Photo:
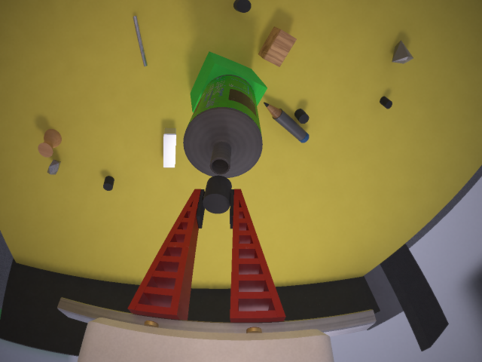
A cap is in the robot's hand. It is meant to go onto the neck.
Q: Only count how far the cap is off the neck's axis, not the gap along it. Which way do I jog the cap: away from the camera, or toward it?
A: toward

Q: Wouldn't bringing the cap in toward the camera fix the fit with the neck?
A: Yes
